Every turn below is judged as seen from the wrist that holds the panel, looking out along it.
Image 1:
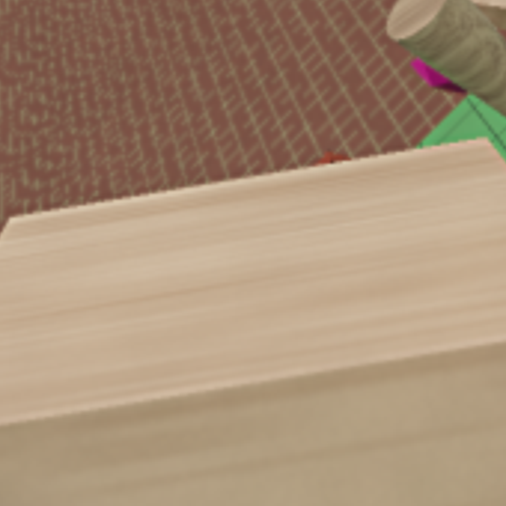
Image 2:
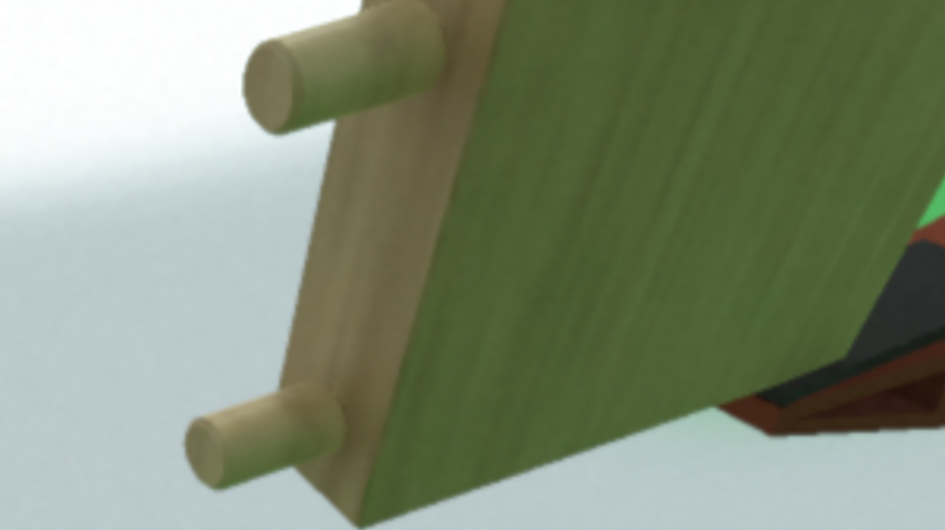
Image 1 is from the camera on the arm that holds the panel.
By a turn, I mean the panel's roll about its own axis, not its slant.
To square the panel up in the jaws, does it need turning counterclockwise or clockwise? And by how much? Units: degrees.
Clockwise, 7°
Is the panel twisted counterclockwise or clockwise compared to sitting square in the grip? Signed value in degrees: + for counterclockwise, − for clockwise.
7
